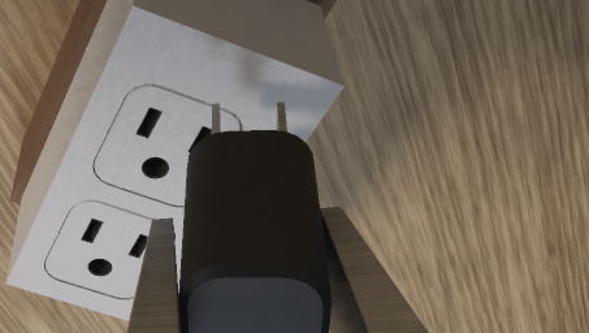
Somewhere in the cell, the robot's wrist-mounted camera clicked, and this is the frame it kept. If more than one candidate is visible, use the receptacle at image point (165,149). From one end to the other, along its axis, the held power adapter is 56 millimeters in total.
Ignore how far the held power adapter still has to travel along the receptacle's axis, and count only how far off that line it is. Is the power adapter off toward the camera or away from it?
toward
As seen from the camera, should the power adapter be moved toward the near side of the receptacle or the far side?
far
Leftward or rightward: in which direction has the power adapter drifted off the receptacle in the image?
Rightward
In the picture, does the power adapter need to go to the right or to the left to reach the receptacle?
It needs to go to the left.
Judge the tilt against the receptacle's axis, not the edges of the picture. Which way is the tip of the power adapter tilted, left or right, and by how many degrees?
Right, 4 degrees
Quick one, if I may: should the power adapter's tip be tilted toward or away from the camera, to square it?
Toward
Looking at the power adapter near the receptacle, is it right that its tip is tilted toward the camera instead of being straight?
No
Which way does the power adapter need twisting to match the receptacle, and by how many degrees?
Clockwise, 27°
